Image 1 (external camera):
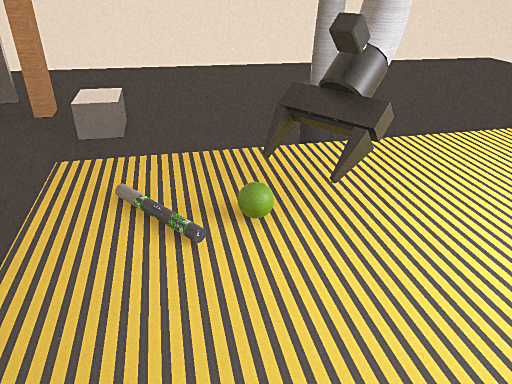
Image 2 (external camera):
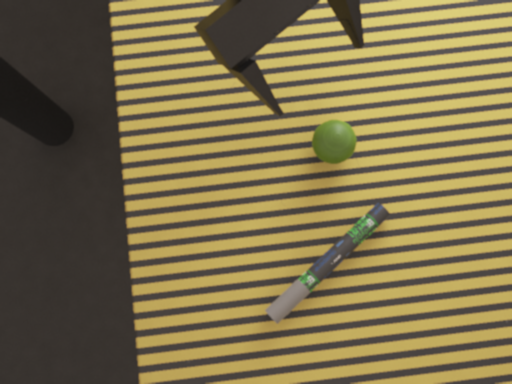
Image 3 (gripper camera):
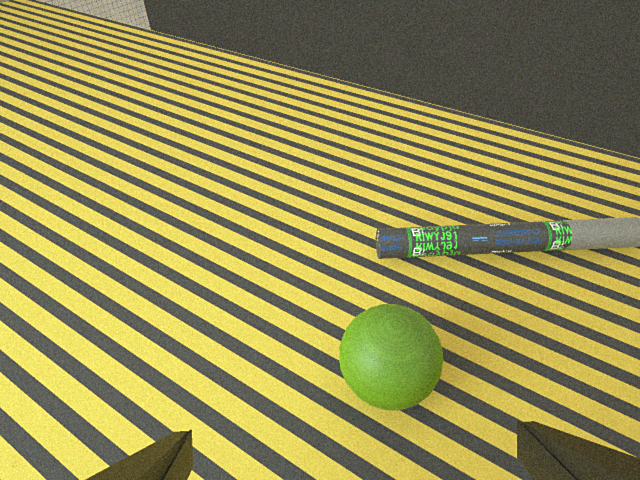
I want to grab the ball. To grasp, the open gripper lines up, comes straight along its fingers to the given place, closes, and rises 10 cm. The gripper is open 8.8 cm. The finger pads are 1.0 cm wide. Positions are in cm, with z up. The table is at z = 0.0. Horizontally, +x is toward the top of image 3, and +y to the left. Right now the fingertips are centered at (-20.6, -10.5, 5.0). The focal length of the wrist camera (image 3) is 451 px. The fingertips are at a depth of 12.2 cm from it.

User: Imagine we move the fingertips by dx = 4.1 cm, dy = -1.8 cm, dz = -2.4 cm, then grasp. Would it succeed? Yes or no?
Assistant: Yes

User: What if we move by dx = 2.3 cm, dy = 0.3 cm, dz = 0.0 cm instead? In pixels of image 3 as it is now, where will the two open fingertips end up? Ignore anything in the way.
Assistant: (198, 372) and (483, 364)

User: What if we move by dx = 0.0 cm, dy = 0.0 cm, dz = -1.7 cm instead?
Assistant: (204, 471) and (500, 462)

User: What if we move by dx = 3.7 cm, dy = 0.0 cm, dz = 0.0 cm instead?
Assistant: (215, 333) and (481, 326)

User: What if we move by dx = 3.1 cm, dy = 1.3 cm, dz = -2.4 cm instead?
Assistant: (187, 386) and (432, 379)
